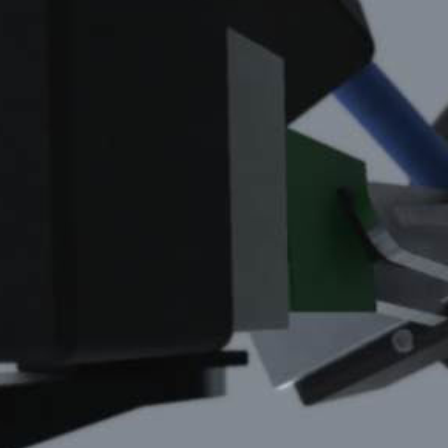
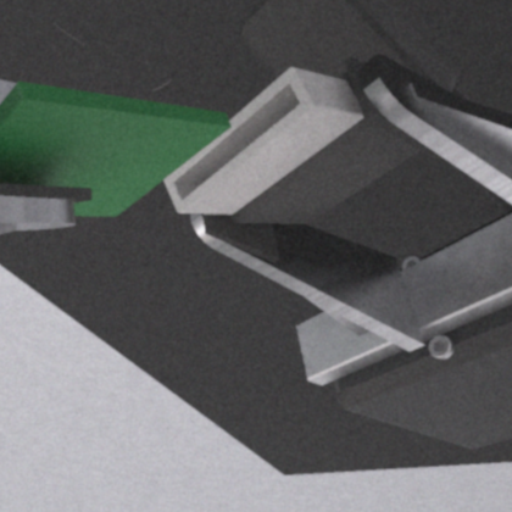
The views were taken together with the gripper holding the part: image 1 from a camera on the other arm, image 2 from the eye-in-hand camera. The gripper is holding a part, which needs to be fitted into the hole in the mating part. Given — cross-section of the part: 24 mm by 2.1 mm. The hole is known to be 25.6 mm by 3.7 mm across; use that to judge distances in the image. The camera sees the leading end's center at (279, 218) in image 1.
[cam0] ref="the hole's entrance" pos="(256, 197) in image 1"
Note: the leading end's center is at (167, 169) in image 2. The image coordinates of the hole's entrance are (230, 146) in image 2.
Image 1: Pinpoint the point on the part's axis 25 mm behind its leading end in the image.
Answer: (350, 234)

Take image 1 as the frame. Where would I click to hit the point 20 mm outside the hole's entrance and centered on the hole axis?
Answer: (328, 214)

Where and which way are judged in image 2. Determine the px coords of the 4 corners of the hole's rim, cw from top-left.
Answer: (173, 181), (288, 82), (299, 103), (181, 200)

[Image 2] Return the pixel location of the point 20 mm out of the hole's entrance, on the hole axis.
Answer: (137, 135)

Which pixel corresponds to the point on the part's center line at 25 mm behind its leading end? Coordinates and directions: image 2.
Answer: (17, 158)

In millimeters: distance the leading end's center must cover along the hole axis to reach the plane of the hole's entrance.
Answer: 16 mm

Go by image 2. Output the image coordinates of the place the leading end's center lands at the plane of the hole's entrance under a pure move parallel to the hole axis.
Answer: (242, 175)

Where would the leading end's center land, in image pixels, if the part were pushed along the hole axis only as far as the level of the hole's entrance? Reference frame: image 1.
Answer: (215, 205)

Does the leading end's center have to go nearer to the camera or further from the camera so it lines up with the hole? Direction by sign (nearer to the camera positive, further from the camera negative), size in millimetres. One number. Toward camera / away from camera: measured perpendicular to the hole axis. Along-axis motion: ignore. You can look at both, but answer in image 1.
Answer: +5

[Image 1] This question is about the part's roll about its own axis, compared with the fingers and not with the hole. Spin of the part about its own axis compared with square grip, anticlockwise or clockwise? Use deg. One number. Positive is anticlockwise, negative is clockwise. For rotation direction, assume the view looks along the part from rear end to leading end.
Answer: +22

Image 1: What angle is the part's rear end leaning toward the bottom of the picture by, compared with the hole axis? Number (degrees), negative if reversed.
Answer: 0

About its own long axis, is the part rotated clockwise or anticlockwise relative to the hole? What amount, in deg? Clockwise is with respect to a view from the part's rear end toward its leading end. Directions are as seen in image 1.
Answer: clockwise, 3°

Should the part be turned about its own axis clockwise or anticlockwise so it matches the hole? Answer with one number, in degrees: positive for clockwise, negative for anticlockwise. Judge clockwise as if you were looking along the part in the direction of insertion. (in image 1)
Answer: -3

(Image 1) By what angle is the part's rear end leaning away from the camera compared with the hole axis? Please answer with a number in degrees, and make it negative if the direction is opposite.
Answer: 0
